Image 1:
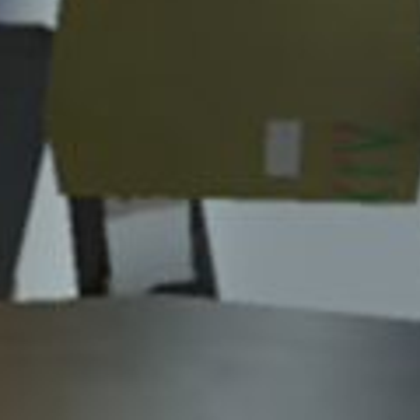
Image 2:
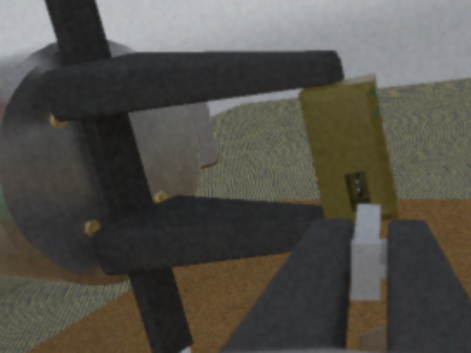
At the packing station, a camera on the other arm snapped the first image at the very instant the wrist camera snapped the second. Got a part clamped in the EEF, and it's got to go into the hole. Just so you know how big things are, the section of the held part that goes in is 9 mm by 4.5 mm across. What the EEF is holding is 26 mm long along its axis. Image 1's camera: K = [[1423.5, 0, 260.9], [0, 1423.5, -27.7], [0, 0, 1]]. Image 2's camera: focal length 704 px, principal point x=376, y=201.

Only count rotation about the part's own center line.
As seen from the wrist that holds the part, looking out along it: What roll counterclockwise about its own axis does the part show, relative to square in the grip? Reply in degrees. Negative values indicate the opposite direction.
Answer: 0
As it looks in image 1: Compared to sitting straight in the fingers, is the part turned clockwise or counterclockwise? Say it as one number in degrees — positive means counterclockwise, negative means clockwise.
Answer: 0
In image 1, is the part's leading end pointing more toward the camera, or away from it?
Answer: Toward
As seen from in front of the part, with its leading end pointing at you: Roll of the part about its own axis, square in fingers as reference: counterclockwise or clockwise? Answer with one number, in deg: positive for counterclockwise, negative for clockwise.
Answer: 0
